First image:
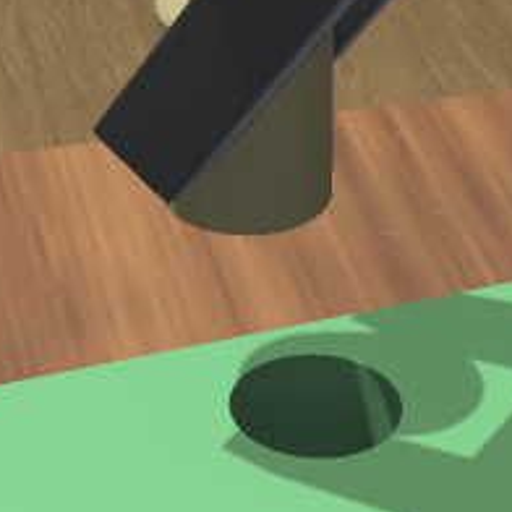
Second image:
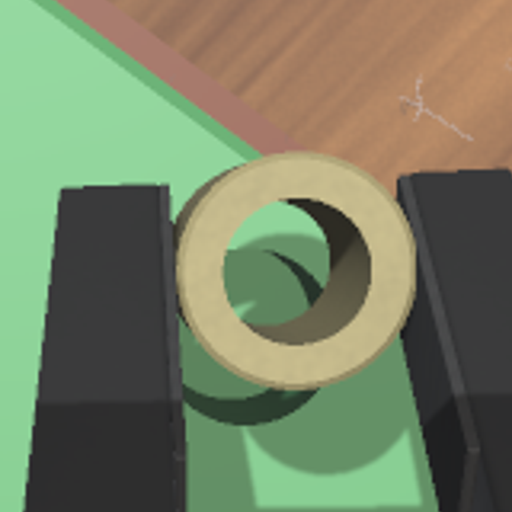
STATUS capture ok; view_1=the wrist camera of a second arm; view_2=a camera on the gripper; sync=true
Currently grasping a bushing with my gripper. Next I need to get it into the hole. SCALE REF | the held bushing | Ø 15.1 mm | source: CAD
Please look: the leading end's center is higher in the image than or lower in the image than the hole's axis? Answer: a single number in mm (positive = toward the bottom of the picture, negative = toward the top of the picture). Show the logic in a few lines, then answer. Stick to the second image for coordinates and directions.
Leading end at (266, 263), hole at (245, 337)
Gap along the axis ≈ 21.2 mm
Pushed straight in, it lands at (247, 256)
Its miss has a component of 81.2 px toward the top of the picture
Scale that way ≈ 11.51 px/mm
Offset = 81.2 / 11.51 = 7.1 mm
Answer: -7.1
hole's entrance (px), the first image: (314, 404)
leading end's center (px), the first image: (245, 189)
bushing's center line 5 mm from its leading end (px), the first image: (245, 142)
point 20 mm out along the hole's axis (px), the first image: (314, 224)
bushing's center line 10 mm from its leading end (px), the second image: (280, 267)
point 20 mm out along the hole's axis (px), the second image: (264, 356)
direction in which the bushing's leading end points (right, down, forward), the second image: [0.09, -0.10, 0.99]
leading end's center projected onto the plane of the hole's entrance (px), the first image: (249, 378)
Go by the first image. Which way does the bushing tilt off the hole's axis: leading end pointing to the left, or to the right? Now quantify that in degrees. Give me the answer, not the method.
0°
